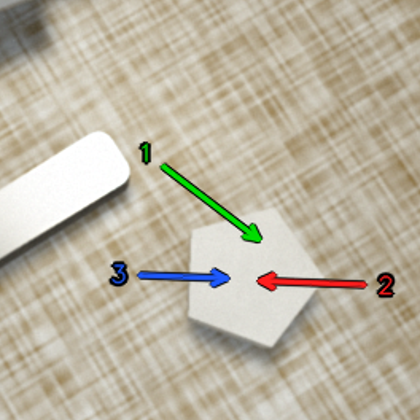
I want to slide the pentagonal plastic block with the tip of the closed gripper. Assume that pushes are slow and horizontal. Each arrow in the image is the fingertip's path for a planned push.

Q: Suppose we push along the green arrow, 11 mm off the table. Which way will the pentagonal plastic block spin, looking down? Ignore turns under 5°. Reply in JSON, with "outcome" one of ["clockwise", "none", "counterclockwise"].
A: {"outcome": "clockwise"}
